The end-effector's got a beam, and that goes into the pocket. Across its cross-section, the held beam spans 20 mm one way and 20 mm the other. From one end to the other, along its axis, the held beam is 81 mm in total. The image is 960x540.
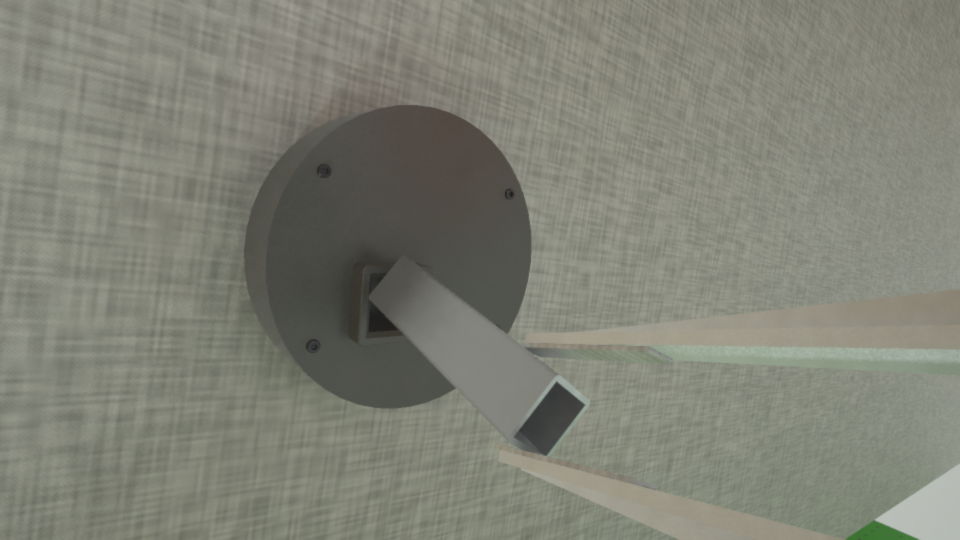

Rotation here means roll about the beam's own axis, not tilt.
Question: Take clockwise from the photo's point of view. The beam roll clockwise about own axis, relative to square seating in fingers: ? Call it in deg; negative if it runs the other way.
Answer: 8
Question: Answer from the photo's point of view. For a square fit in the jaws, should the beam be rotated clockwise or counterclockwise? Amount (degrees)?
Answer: 8 deg counterclockwise
